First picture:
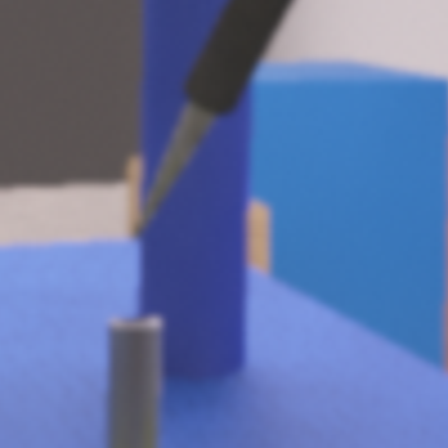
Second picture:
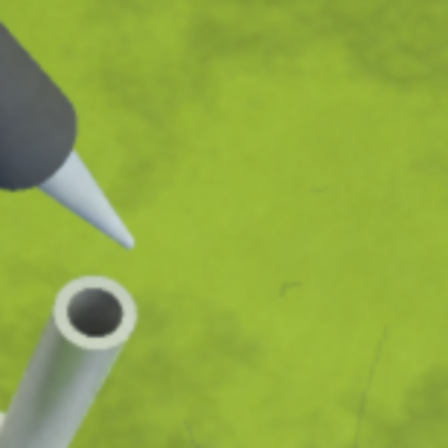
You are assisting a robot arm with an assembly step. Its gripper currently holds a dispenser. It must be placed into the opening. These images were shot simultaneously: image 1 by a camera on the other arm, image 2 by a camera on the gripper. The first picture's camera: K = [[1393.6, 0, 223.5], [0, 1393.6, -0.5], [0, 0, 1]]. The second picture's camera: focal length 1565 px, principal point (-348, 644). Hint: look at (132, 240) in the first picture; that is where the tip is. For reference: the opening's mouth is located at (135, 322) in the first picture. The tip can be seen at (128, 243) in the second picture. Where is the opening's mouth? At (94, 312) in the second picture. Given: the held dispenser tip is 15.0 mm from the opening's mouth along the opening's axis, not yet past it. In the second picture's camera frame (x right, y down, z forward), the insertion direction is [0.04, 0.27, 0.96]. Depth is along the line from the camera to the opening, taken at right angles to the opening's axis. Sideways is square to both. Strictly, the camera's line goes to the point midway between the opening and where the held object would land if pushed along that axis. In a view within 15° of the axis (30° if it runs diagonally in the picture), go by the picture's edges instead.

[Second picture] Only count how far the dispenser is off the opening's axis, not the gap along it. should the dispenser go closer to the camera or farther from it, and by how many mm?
closer to the camera, 0.8 mm
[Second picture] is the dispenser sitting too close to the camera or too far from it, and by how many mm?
too far from the camera, 0.8 mm
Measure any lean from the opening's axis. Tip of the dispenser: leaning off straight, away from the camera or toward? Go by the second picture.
Away
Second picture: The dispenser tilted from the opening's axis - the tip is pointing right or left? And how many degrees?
right, 24°
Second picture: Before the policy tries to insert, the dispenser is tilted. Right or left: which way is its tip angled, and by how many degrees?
Right, 24 degrees
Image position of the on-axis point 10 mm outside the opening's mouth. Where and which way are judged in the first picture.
(136, 267)
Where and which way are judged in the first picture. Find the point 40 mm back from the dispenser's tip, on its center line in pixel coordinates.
(228, 60)
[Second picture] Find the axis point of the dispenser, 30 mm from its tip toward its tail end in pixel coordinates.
(32, 145)
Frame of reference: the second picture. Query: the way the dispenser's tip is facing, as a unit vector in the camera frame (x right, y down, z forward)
[0.56, 0.10, 0.82]
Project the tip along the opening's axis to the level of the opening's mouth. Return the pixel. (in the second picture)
(97, 307)
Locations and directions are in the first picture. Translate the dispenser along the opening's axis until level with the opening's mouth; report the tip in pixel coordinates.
(130, 322)
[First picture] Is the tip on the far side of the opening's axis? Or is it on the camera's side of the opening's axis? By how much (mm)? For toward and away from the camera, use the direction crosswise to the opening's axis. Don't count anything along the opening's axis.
camera's side, 0.1 mm
